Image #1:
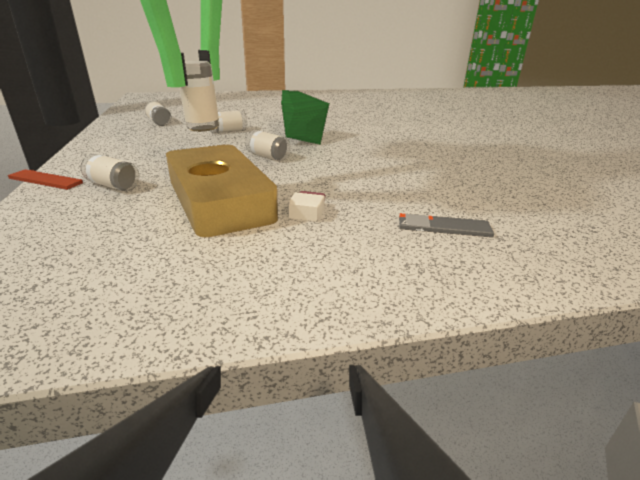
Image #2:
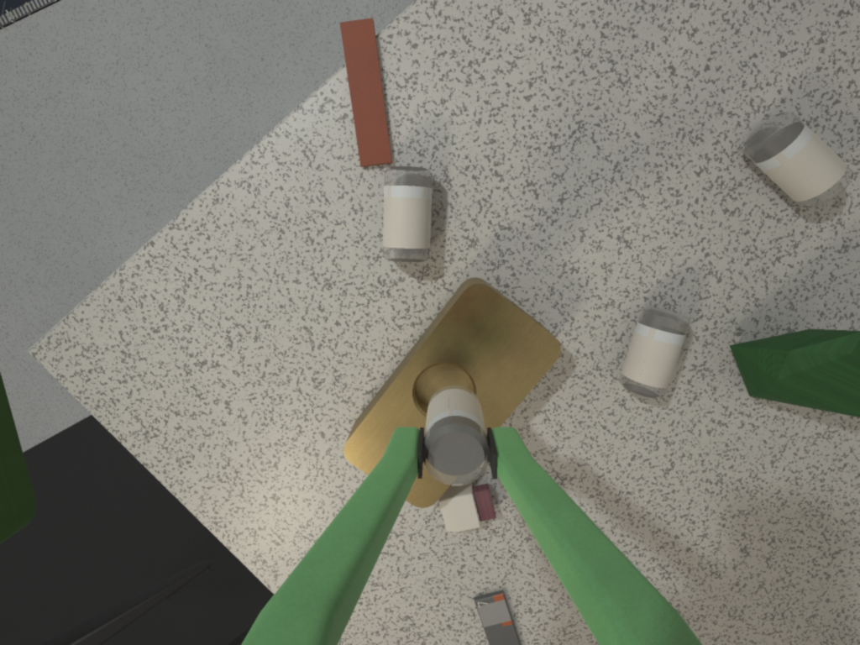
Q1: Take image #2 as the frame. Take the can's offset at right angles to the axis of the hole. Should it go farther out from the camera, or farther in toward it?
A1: Farther out from the camera, 4 mm.
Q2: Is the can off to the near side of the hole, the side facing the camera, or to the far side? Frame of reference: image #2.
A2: near
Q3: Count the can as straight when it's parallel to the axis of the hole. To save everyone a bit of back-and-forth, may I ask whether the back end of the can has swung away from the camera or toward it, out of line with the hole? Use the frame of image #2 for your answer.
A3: Toward
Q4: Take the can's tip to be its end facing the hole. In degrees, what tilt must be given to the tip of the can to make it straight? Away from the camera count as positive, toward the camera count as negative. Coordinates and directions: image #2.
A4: -1.9°
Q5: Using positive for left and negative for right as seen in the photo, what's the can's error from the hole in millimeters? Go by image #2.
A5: -4 mm
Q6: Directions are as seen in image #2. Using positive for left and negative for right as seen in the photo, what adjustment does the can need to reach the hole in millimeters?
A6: +4 mm
